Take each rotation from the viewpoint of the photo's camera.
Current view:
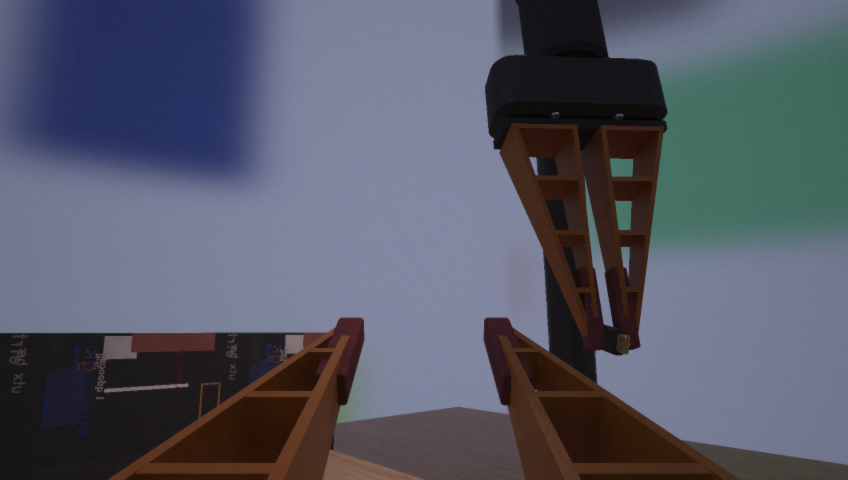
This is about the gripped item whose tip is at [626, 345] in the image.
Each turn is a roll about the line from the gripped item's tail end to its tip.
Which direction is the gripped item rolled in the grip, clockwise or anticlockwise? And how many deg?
6° clockwise
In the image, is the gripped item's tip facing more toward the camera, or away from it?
toward
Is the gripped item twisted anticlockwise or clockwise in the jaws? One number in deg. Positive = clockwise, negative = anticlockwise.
6
